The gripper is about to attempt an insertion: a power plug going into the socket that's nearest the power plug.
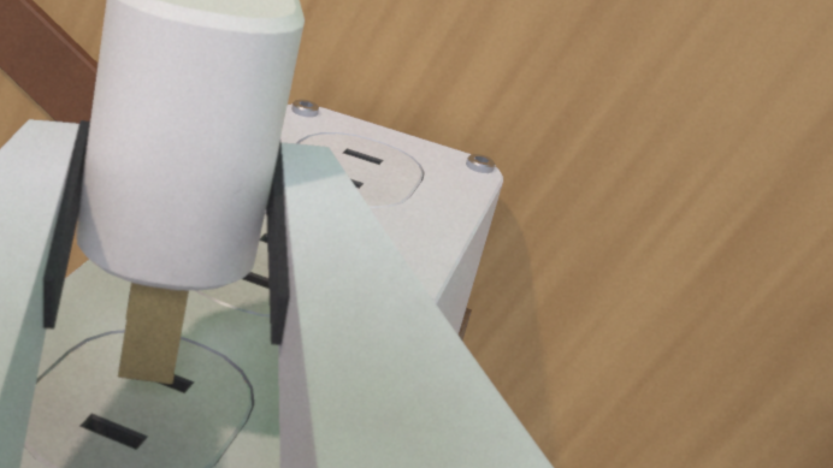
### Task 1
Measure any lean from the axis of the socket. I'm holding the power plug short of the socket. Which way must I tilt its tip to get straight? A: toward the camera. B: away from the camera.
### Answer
B
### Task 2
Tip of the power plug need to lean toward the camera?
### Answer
No
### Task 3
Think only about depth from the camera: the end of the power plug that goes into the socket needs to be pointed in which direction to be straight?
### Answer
Away from the camera
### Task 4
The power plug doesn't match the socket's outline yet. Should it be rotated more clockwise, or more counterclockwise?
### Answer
It should be rotated more clockwise.
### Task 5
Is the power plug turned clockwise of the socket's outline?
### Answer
No.
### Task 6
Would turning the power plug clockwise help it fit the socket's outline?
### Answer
Yes.
